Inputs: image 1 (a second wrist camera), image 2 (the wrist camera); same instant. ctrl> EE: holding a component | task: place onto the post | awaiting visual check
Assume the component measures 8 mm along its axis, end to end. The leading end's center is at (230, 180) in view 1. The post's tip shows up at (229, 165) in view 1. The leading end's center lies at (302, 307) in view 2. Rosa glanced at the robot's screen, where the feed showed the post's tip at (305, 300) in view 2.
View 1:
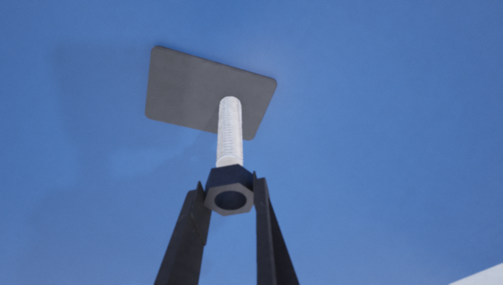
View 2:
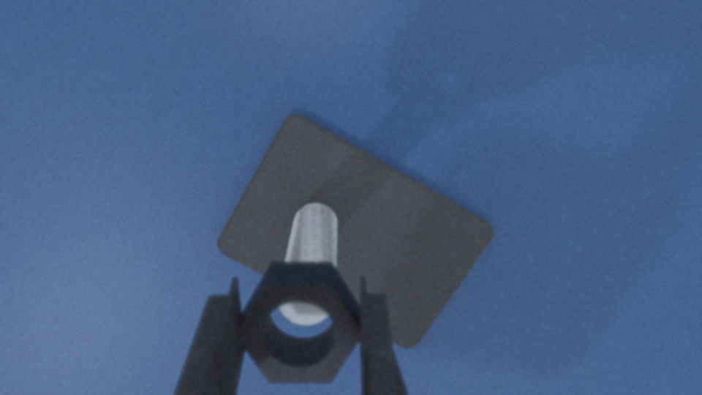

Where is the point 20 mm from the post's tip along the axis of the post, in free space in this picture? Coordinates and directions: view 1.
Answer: (228, 213)
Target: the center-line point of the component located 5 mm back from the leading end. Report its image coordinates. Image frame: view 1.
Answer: (230, 192)
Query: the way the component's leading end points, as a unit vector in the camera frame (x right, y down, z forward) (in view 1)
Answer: [-0.05, -0.66, 0.75]
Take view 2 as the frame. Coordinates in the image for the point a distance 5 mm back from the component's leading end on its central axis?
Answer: (300, 323)
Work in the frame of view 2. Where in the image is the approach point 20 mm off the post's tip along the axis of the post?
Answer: (297, 368)
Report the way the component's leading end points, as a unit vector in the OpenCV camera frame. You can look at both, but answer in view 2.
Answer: [-0.01, -0.30, 0.95]
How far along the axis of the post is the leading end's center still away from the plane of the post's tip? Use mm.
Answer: 5.8 mm
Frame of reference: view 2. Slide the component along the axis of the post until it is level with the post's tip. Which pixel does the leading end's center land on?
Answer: (305, 291)
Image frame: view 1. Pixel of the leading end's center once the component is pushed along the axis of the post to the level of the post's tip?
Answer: (230, 168)
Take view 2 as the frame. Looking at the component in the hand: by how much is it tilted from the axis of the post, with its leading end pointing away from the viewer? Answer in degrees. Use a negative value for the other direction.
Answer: 0
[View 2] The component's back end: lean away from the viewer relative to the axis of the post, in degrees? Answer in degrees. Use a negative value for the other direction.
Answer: 0
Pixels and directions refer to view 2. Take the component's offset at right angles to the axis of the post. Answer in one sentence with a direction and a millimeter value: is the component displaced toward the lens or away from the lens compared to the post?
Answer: It is displaced 1.7 mm toward the lens.
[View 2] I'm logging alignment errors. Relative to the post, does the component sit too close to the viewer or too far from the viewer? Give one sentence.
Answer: It sits too close to the viewer.
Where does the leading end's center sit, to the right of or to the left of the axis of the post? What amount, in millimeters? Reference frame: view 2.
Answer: 0.3 mm left
